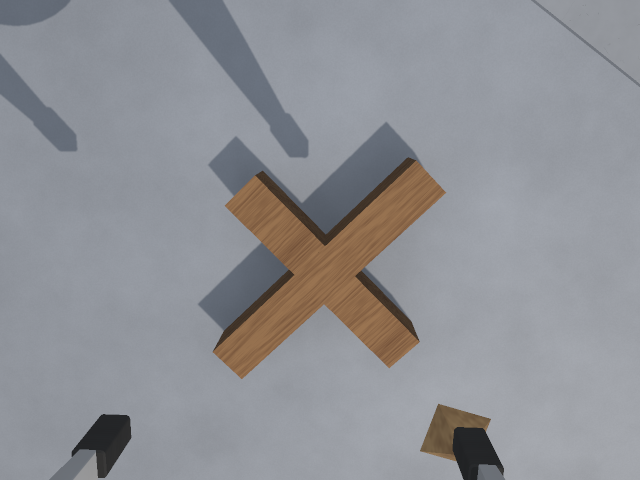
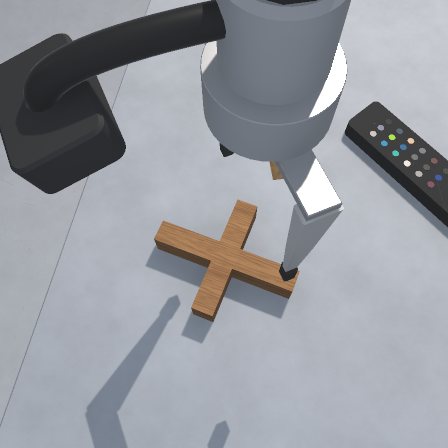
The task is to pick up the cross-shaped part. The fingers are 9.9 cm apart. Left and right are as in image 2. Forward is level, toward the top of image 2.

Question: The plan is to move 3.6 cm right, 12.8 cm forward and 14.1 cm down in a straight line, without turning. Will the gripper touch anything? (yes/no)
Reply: yes
